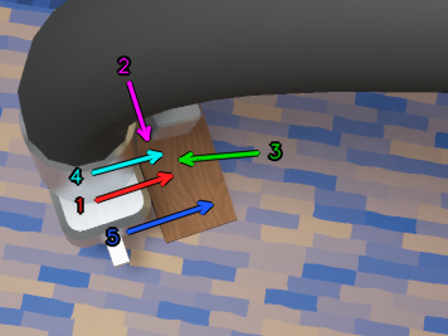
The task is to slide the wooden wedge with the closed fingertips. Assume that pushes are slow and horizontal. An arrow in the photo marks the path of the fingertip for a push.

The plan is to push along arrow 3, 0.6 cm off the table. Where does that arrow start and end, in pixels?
From [257, 153] to [181, 159]

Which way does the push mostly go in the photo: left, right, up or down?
left

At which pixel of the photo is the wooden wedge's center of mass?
[176, 159]

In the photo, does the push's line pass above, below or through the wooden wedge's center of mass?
Through it

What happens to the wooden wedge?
It slides along with almost no turn.
